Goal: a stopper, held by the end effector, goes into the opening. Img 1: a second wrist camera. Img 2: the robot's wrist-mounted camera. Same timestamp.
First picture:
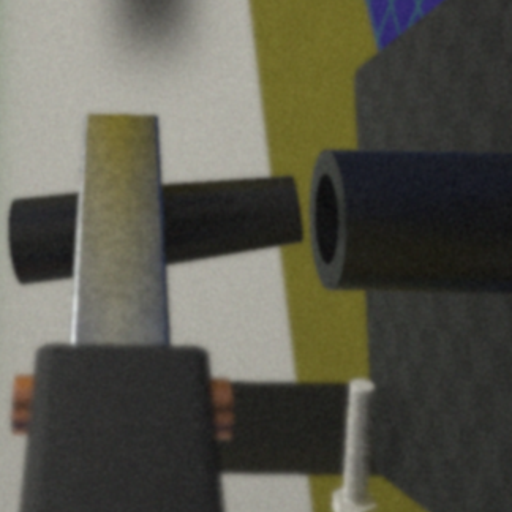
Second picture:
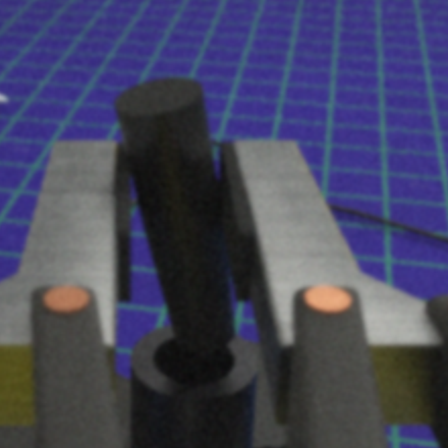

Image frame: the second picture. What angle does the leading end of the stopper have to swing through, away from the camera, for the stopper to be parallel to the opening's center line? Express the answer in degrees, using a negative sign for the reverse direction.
-2
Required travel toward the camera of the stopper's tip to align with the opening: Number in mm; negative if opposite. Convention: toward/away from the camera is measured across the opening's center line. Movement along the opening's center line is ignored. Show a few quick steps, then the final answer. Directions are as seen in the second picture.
The second picture: leading end at (205, 334), opening at (193, 358)
The first picture: leading end at (297, 208), opening at (326, 218)
Let g be the gap along the axis, d the offset away from the second picture's camera, and s the offset to the right in the second picture
s ≈ 1.6 mm
In the second picture it looks 3.7 mm out along the axis: 0.81 g + 0.59 d = 3.7
In the first picture it looks -1.3 mm across the axis (down is positive): -0.81 d - 0.59 s = -1.3
Solving: g = 4.2 mm, d = 0.4 mm
=> +0.4
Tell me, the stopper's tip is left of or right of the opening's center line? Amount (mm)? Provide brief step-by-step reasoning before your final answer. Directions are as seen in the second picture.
Leading end at (205, 334), opening at (193, 358)
Gap along the axis ≈ 4.2 mm
Pushed straight in, it lands at (204, 357)
Its miss has a component of 10.6 px right
Scale that way ≈ 6.57 px/mm
Offset = 10.6 / 6.57 = 1.6 mm
=> right, 1.6 mm
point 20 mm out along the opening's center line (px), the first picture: (183, 215)
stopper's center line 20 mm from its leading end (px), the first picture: (155, 225)
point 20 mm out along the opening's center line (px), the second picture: (197, 244)
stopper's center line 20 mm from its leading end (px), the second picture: (183, 220)
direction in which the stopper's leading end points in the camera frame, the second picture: [0.19, 0.90, 0.39]
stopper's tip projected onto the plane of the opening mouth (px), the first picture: (327, 209)
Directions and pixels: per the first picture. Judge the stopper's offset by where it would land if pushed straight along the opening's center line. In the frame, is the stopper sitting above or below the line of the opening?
Above
